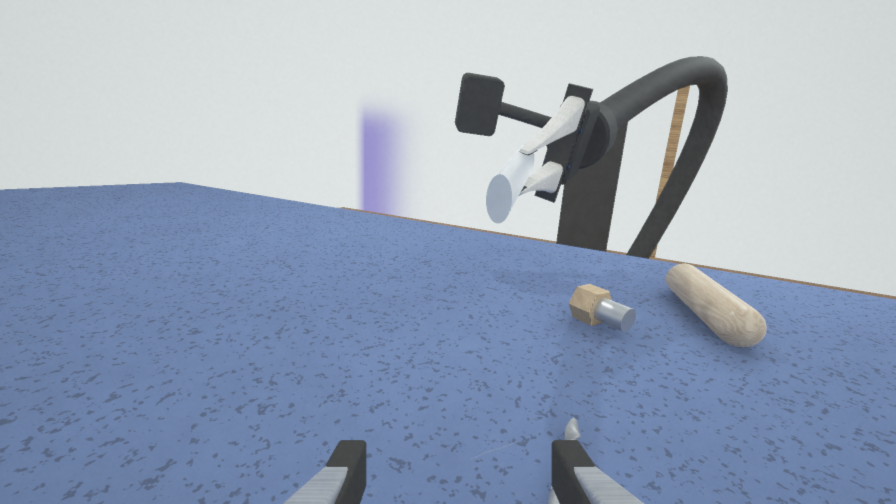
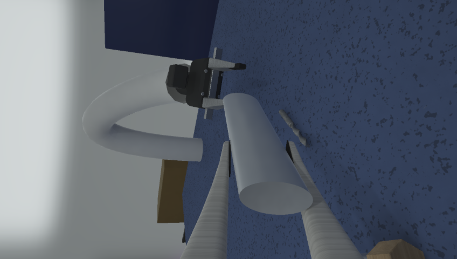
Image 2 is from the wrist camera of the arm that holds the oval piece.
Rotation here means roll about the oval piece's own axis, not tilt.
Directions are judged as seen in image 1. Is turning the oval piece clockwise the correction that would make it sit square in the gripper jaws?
yes
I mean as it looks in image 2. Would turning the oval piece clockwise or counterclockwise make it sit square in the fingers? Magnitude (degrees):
counterclockwise, 11°
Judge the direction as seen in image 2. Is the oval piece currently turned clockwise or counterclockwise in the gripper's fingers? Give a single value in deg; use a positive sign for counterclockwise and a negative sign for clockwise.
-11
